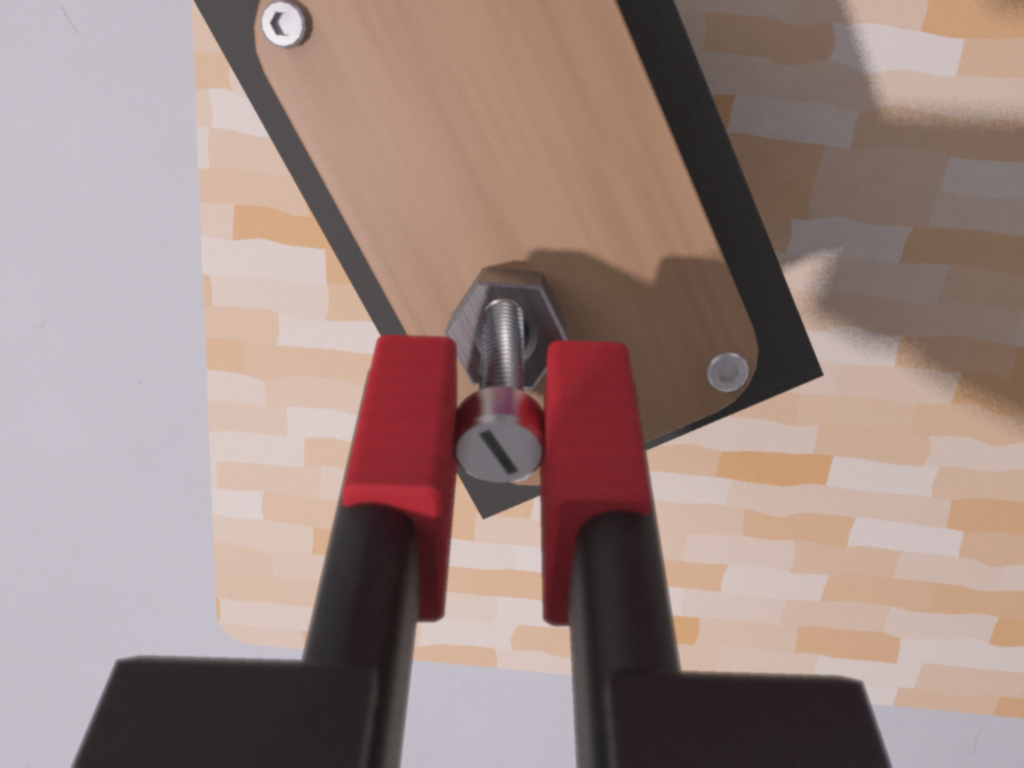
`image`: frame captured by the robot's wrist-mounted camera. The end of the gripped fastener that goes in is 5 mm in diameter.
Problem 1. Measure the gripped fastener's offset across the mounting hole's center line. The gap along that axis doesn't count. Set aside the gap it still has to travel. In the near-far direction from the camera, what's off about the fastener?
It's too near the camera.

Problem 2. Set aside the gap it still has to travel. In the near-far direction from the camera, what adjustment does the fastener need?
Move it farther from the camera.

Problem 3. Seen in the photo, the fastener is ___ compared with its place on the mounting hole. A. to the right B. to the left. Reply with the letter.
B

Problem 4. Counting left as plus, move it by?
-0.8 mm

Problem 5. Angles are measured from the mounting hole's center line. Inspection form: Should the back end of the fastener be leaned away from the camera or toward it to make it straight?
The back end should be leaned 20° toward the camera.

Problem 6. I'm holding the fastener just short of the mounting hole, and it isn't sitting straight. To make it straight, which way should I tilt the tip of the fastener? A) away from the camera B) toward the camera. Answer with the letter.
A

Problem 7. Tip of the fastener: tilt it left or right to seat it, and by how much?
Right by 6°

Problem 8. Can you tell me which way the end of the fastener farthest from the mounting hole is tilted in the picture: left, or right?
Right
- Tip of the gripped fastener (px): (503, 314)
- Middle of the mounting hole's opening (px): (505, 337)
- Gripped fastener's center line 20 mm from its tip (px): (500, 424)
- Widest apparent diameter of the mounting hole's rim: 48 px
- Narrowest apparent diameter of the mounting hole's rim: 46 px
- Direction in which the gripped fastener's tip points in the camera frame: [0.01, -0.63, 0.78]
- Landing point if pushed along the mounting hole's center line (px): (504, 310)
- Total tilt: 20°
